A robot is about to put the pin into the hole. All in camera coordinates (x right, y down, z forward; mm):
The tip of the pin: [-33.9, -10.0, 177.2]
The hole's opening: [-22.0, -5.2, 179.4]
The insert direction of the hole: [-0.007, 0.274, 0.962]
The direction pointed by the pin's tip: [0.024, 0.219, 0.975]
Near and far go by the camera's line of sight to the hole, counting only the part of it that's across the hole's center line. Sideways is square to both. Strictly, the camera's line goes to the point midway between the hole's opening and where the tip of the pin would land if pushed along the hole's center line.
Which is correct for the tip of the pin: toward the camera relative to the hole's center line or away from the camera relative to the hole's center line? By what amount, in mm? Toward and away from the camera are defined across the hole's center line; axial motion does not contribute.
away, 8.8 mm
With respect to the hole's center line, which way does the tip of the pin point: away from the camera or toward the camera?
away
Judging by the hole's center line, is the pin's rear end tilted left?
yes
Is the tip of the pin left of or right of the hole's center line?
left
